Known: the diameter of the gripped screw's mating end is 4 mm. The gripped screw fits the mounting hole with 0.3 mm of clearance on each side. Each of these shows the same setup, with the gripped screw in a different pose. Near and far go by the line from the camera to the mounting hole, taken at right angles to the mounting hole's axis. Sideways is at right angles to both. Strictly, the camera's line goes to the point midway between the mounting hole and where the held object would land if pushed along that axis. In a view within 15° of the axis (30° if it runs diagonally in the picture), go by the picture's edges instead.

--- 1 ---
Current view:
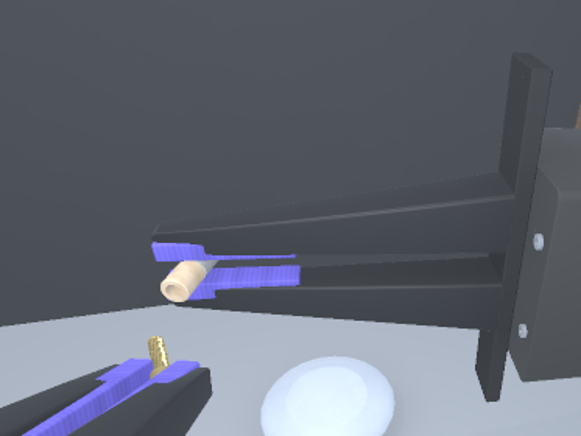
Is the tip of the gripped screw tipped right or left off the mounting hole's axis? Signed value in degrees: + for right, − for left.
-24
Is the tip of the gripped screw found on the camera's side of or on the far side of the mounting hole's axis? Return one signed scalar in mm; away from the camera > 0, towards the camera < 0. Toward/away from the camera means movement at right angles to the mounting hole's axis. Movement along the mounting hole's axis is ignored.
4
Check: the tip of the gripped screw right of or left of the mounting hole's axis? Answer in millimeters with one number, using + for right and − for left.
4
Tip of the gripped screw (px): (155, 341)
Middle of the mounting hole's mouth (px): (174, 291)
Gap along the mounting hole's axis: 15 mm

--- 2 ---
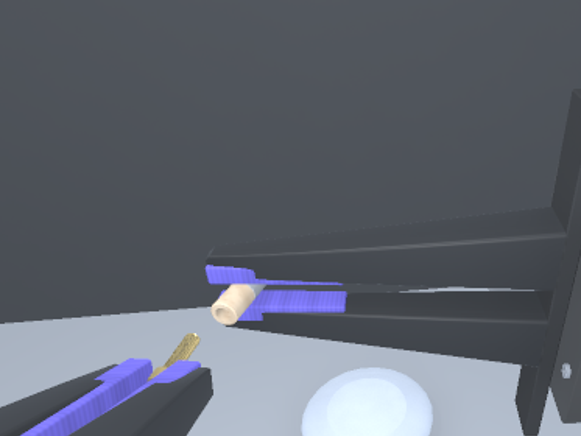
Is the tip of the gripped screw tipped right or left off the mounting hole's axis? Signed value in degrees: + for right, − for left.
-5
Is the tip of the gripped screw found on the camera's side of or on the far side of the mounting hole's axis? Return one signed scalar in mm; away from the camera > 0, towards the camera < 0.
2
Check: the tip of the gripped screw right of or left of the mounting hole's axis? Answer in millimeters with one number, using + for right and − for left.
-2
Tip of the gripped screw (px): (193, 338)
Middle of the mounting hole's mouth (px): (223, 314)
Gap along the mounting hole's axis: 12 mm

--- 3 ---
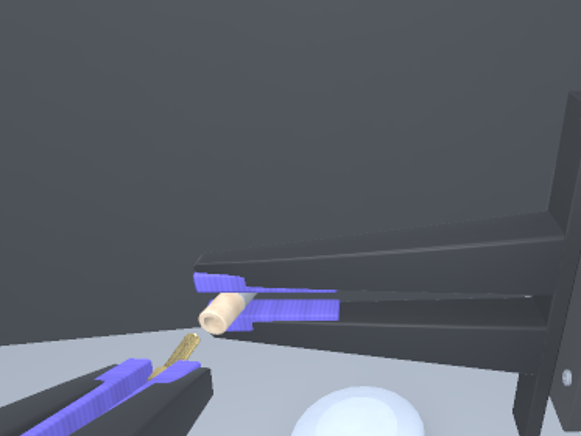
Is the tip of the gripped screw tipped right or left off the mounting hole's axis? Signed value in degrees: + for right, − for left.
-5
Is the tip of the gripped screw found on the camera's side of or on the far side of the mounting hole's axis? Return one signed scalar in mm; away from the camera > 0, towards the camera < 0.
4
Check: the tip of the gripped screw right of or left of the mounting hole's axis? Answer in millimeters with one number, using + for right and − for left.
-1
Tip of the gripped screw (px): (193, 338)
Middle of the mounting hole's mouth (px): (212, 323)
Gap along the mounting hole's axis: 5 mm

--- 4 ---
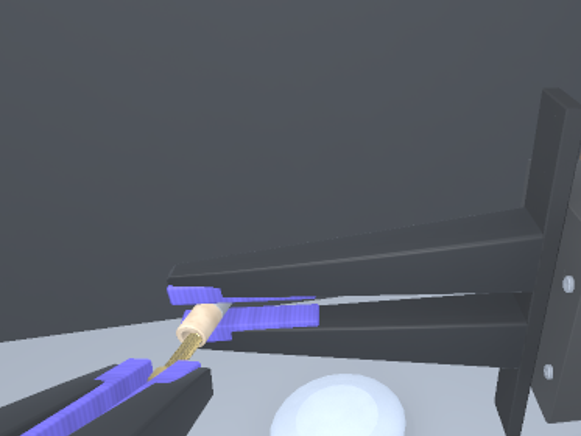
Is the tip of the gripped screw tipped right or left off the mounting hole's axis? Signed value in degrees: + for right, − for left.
1
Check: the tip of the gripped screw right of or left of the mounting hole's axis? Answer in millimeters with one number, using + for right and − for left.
1
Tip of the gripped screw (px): (195, 338)
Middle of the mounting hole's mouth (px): (190, 337)
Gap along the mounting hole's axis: 0 mm

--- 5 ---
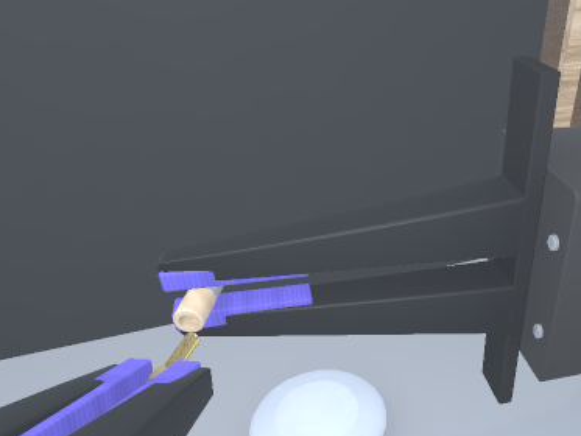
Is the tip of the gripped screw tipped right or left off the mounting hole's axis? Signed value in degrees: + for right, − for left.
5
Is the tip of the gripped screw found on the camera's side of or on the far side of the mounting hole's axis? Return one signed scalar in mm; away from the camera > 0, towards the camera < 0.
2
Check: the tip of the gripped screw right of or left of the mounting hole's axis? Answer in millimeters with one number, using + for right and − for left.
3
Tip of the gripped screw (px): (193, 338)
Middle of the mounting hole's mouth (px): (187, 321)
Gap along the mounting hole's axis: 3 mm

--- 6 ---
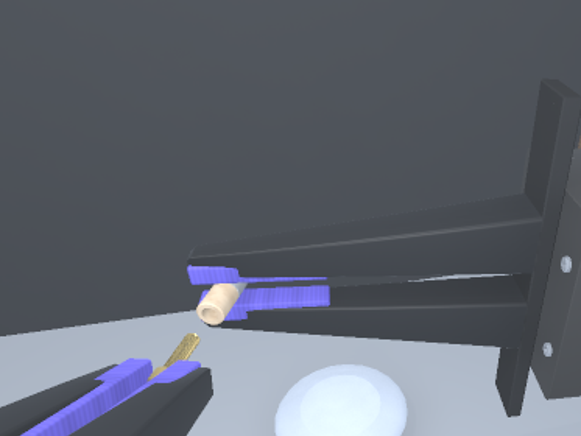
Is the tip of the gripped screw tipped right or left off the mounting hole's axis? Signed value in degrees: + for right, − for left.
0
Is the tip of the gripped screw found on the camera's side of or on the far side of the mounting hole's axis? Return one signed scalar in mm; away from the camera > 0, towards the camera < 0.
0
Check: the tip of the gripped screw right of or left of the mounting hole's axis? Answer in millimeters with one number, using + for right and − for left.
0
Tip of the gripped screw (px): (193, 338)
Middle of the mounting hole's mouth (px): (209, 314)
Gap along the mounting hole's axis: 11 mm

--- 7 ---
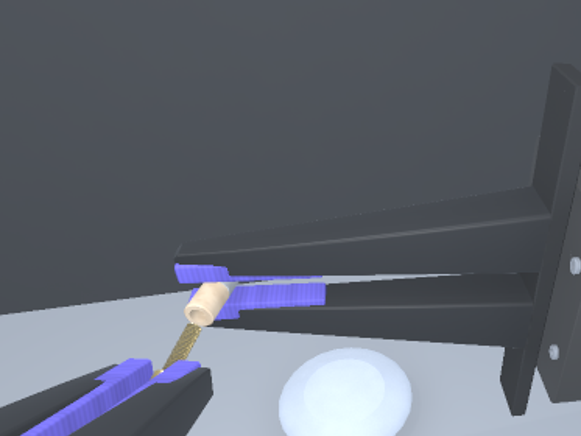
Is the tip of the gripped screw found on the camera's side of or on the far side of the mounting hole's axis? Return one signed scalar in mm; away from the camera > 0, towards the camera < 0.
-2
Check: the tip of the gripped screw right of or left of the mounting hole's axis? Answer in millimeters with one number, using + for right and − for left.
1
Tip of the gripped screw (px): (194, 327)
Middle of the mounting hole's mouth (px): (198, 316)
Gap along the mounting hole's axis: 6 mm

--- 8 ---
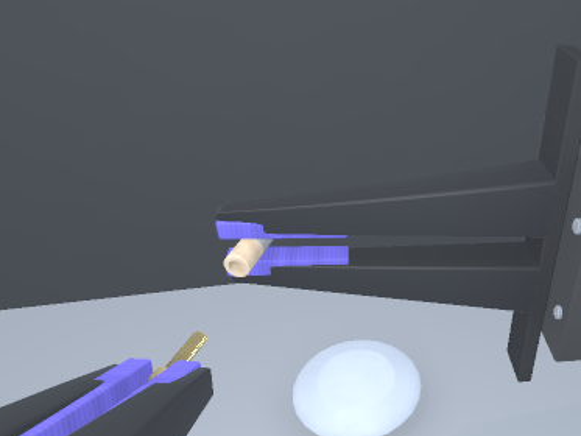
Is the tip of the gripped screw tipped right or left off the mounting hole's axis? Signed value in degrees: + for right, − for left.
3
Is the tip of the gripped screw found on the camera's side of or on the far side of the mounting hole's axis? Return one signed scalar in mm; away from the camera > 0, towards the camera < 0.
5
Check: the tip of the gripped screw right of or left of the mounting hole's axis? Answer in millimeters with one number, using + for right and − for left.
4
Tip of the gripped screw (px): (200, 336)
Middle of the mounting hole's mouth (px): (236, 267)
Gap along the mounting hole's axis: 27 mm
